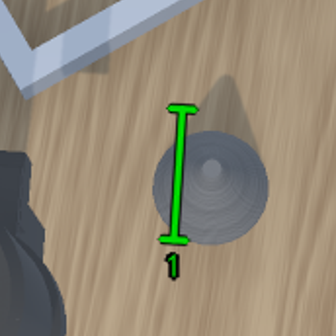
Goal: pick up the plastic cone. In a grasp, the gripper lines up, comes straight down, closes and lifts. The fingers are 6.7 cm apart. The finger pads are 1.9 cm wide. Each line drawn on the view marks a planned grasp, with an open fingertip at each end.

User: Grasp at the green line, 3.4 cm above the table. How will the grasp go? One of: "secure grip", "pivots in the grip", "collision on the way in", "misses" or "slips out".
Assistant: slips out
